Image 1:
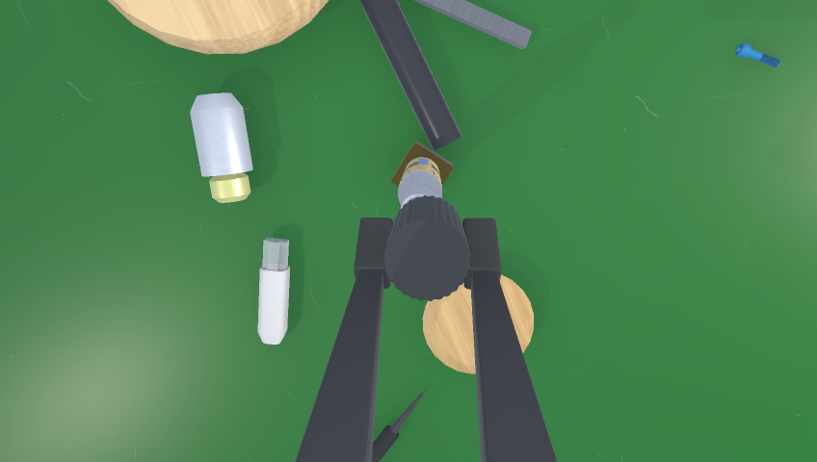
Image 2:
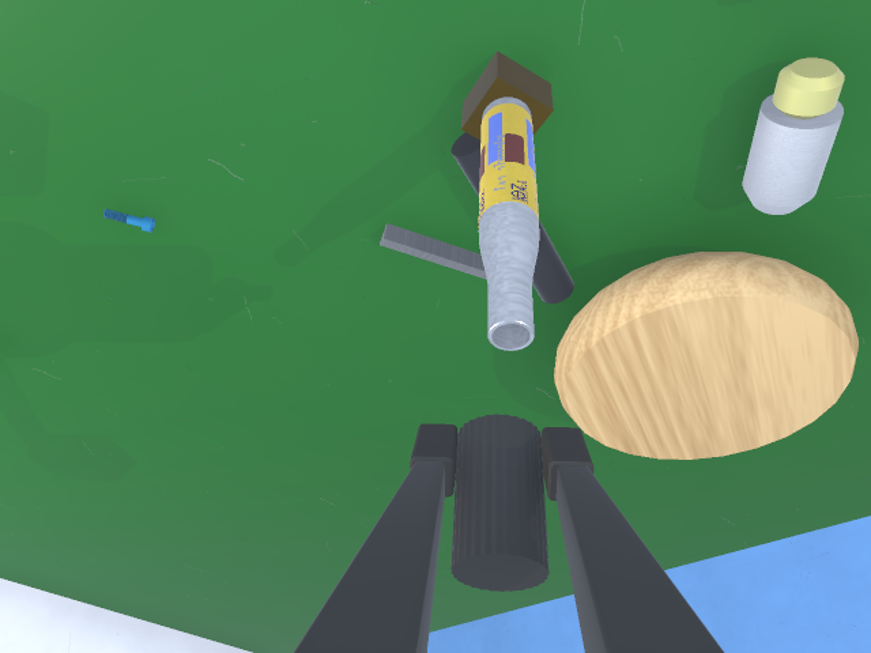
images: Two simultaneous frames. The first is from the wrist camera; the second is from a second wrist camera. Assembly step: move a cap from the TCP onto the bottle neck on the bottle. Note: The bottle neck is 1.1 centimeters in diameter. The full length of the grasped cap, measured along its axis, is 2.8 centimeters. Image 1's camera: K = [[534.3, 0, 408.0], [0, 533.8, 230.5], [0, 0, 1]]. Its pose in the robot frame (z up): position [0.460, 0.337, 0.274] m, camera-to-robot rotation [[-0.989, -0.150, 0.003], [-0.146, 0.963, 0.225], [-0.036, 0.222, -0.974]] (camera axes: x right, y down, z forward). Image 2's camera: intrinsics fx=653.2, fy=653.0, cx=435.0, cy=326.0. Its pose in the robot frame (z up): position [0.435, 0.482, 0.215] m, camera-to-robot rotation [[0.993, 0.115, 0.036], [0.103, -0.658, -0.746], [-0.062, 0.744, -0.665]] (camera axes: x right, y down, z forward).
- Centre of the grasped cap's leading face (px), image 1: [427, 229]
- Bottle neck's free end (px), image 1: [418, 211]
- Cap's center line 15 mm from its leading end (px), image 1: [427, 243]
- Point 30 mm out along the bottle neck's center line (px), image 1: [416, 233]
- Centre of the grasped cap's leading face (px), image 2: [499, 437]
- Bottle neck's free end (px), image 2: [510, 336]
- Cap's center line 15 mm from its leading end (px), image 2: [499, 504]
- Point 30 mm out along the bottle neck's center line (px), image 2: [513, 446]
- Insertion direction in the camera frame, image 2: [0.06, -0.74, 0.66]
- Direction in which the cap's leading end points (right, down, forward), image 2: [0.06, -0.74, 0.66]
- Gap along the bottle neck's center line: 0.0276 m
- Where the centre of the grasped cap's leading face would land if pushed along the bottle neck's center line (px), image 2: [498, 337]
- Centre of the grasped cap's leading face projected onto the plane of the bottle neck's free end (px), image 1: [427, 209]

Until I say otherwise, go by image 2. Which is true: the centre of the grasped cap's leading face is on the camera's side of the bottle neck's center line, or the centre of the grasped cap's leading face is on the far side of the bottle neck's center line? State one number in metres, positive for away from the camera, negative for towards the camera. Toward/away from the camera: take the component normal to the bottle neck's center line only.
0.0005

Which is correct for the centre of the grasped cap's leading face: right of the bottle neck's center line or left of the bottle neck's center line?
Left

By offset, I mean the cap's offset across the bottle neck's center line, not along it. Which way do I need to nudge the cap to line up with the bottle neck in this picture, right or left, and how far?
Right, 2.9 mm

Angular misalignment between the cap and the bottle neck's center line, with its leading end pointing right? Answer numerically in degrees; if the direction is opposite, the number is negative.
0

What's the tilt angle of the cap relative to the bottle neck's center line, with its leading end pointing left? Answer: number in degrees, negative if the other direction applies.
0

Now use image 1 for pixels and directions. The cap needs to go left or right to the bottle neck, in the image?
Left

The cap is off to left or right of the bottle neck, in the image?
Right
